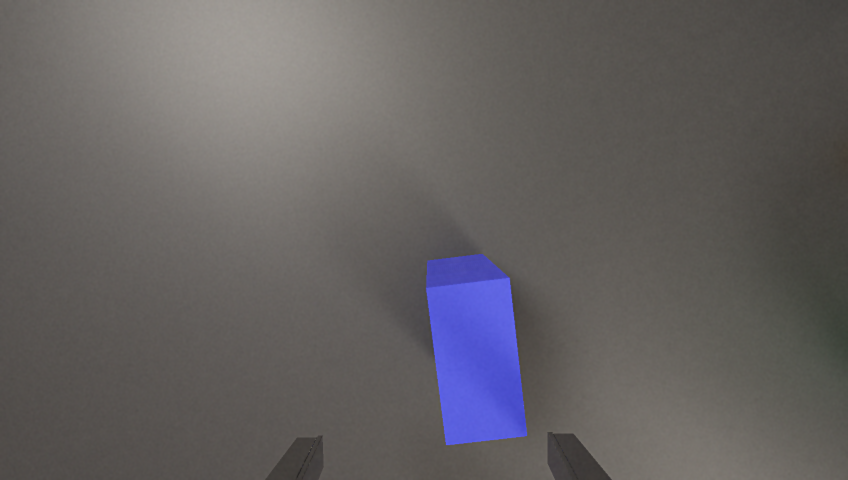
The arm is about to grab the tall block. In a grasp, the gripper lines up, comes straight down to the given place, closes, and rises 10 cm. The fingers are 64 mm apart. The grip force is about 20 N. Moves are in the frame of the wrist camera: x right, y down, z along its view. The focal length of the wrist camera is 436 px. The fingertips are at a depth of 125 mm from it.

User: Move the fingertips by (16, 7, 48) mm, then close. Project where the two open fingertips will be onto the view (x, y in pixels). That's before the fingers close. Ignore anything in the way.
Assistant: (391, 411) and (553, 408)

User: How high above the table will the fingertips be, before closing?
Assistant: 21 mm

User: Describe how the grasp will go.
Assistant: The fingers miss it, and close on air.

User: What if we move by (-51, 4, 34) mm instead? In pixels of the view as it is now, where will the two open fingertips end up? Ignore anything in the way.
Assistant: (204, 415) and (379, 412)

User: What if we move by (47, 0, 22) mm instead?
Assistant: (478, 418) and (669, 415)

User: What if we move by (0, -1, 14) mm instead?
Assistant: (333, 425) and (534, 422)

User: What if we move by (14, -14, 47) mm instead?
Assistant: (386, 357) and (548, 354)

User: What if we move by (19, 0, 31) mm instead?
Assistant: (396, 409) and (576, 406)

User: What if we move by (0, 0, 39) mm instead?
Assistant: (347, 401) and (517, 398)
